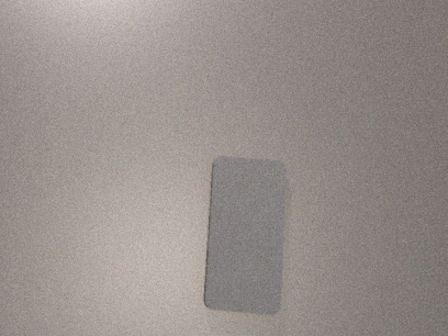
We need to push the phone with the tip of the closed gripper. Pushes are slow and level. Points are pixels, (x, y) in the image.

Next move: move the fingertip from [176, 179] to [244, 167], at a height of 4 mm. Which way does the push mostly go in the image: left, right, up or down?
right

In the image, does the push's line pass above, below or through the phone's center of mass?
Above it

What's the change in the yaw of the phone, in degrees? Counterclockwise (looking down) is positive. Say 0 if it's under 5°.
-26
